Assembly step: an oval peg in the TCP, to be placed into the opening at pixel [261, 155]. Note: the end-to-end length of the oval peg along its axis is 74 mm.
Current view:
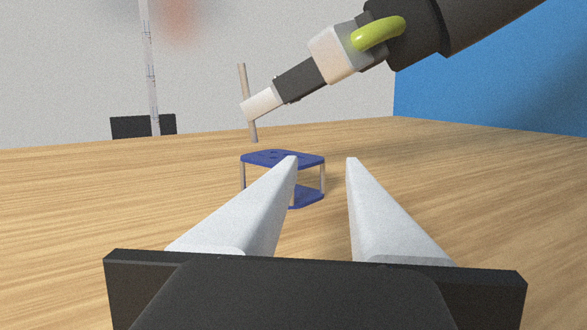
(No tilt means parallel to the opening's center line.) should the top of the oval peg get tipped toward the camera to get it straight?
no
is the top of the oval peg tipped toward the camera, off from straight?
yes
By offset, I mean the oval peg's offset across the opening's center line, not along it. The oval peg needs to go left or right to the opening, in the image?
Right
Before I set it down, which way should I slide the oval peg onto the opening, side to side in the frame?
Right
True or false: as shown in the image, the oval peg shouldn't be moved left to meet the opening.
True
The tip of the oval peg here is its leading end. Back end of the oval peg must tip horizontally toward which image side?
Right
